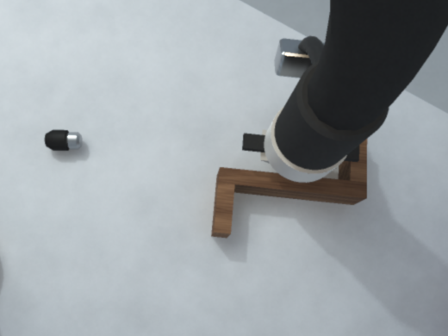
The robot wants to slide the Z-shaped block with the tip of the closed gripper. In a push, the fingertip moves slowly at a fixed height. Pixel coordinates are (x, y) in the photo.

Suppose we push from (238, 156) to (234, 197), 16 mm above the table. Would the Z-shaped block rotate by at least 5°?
Yes
